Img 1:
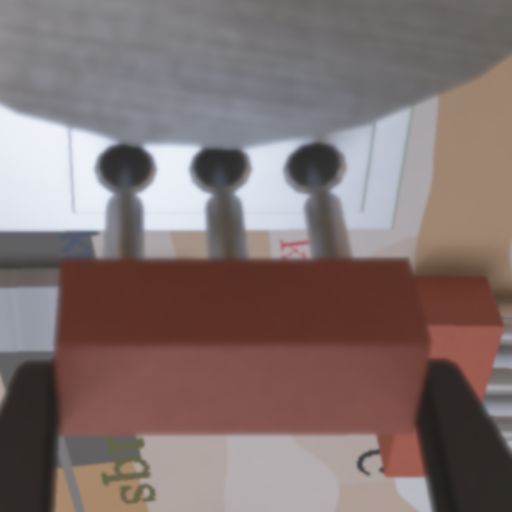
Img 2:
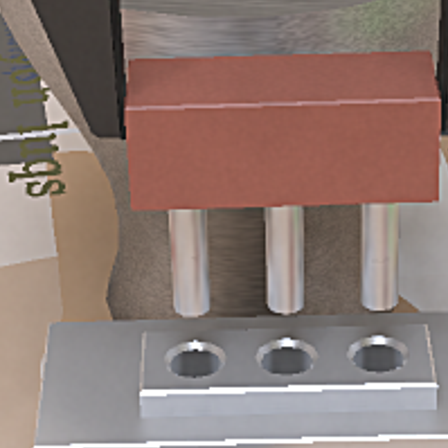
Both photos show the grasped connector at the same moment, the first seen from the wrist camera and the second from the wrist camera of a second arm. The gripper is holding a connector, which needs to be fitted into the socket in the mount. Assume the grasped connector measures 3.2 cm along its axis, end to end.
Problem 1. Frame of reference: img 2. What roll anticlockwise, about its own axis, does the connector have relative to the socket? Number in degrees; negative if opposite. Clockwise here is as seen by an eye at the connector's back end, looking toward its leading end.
0

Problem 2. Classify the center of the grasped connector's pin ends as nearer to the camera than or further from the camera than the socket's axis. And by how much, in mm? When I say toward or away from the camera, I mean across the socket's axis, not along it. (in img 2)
0 mm

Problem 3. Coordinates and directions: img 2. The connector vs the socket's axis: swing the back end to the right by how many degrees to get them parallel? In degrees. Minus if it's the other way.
0

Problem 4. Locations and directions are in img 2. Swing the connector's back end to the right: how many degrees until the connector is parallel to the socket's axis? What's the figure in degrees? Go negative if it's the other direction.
0
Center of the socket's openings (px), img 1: [220, 169]
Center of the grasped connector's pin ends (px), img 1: [223, 207]
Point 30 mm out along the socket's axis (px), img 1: [234, 324]
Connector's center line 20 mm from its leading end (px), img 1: [233, 314]
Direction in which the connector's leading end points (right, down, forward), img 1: [-0.01, -0.65, 0.76]
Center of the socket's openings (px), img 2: [286, 356]
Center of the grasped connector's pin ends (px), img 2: [285, 303]
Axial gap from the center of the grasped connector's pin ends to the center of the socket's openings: 8 mm
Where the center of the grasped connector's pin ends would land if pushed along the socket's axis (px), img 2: [286, 356]
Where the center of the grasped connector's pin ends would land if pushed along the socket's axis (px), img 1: [220, 169]

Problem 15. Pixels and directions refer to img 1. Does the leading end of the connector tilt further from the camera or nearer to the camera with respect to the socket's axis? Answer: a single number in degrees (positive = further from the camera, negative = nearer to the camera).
0
